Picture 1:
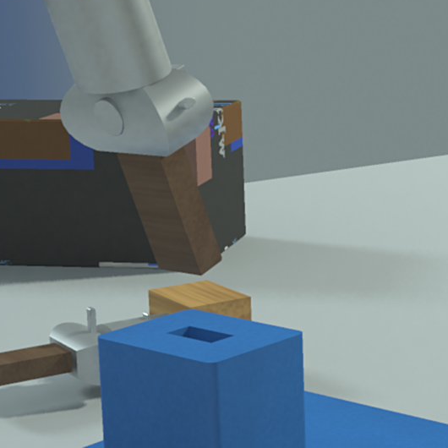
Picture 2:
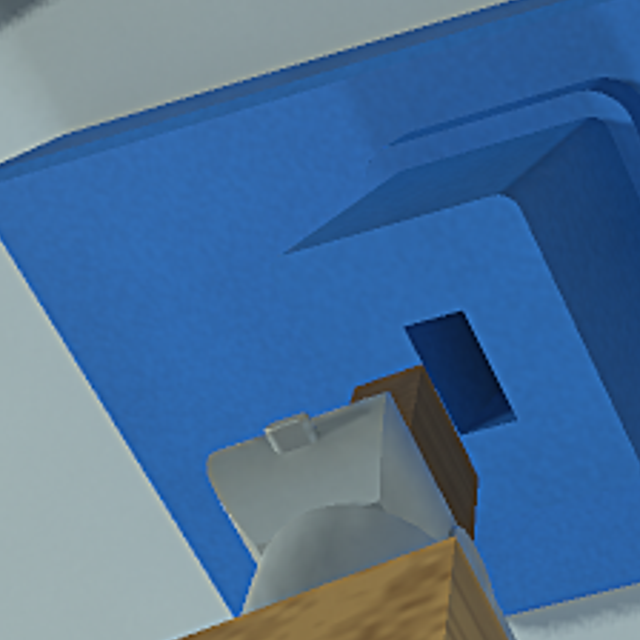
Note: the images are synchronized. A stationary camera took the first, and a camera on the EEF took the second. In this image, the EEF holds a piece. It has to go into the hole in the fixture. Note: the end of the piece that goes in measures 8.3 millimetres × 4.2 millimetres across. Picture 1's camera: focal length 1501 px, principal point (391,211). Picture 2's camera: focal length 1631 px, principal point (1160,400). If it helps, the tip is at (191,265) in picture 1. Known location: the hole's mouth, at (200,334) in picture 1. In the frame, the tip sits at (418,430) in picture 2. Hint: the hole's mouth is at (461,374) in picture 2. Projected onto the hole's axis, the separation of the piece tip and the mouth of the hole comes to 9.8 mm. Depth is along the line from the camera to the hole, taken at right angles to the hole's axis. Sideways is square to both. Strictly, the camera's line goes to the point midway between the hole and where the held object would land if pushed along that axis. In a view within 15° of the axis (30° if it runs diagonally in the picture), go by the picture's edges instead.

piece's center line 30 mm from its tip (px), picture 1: (116,57)
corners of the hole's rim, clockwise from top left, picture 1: (165,333), (189,325), (234,335), (211,343)
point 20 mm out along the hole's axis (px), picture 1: (193,188)
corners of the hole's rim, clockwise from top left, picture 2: (403,326), (462,310), (517,420), (459,435)
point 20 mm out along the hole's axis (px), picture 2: (326,516)
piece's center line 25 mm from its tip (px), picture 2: (385,614)
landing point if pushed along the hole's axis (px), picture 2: (477,367)
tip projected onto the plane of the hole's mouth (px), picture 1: (194,336)
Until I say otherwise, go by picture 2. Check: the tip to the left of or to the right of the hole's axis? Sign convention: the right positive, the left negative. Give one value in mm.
0.5
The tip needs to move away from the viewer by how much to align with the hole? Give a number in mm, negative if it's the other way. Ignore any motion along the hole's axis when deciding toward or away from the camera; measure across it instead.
1.2
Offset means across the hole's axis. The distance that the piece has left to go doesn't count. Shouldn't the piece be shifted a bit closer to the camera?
No
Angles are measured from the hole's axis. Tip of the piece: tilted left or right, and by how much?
Left by 11°
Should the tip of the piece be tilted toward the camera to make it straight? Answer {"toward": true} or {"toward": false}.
{"toward": true}
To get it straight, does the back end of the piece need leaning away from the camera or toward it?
Away from the camera
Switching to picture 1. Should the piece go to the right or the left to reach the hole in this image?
The right
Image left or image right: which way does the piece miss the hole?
Image left
